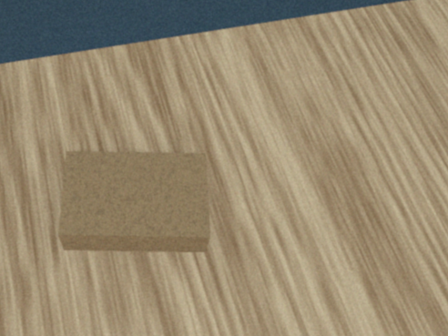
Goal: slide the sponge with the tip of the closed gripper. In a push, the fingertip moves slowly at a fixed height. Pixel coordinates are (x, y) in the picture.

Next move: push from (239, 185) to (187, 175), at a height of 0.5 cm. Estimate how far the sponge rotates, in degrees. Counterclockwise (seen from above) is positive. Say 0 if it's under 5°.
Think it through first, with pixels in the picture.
In the picture, it goes mostly left.
The center of mass is at (135, 201). Projected to the push's height, it's at (135, 206).
The push's line passes above the center of mass.
Pushing left, above the center of mass, turns it counterclockwise.
Answer: 15
